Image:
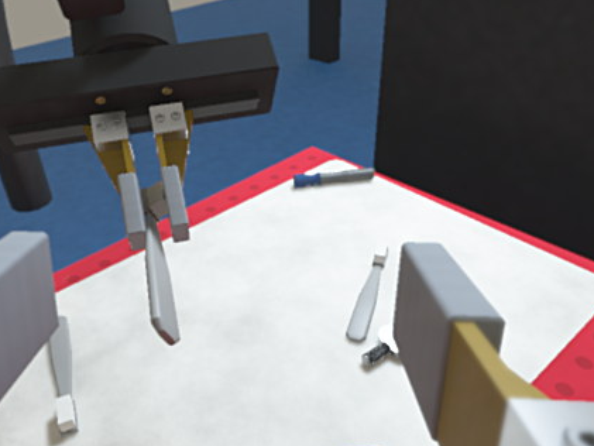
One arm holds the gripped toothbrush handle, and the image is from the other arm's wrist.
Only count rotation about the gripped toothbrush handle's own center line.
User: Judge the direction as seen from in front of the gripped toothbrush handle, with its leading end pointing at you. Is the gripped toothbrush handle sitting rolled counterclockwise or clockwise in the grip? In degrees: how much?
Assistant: 25° counterclockwise
